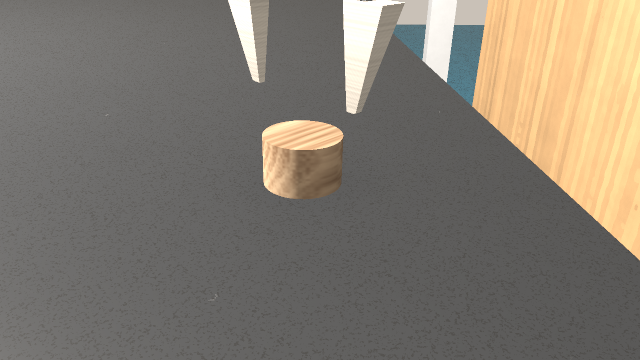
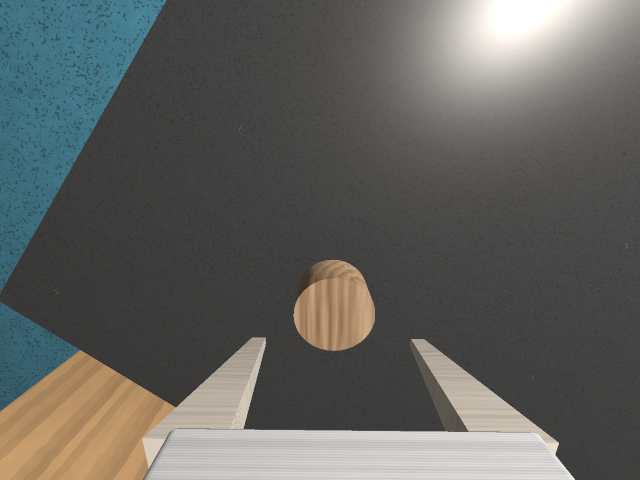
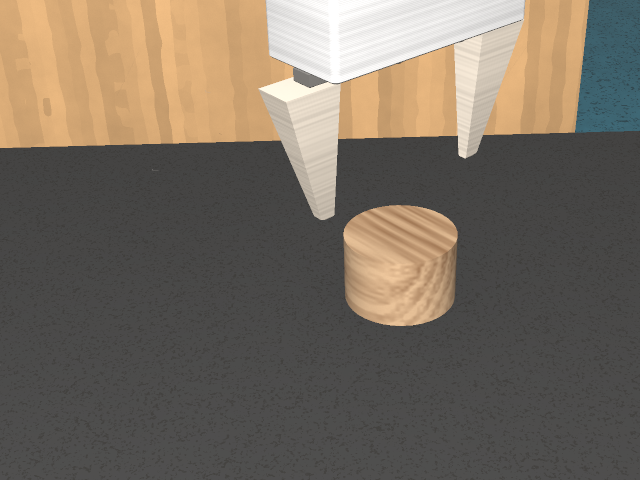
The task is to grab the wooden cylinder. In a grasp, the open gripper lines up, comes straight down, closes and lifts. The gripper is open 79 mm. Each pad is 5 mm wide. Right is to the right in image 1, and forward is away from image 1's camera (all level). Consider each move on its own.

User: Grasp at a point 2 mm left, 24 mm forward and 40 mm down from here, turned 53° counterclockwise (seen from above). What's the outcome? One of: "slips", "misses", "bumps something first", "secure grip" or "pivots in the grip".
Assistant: slips

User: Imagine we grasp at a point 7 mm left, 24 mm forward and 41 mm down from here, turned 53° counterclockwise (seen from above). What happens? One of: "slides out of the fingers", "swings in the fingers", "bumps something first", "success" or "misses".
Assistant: slides out of the fingers

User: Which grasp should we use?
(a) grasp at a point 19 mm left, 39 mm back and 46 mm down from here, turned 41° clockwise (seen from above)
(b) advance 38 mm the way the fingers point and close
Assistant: (b)

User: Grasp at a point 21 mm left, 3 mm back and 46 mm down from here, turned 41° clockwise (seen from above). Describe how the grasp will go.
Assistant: A finger catches its edge, and pushes it aside.

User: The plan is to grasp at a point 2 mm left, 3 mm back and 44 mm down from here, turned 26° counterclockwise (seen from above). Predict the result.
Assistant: It's held firmly, and lifts cleanly.
